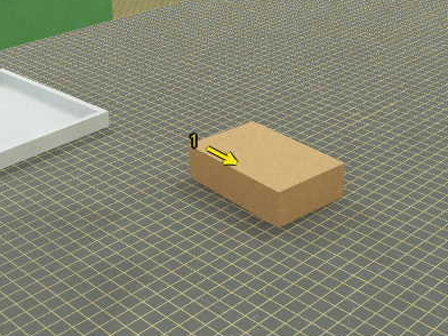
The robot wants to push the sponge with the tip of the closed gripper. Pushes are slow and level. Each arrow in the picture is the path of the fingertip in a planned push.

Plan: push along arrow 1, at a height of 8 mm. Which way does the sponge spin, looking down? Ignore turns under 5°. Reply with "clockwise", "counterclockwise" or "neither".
neither
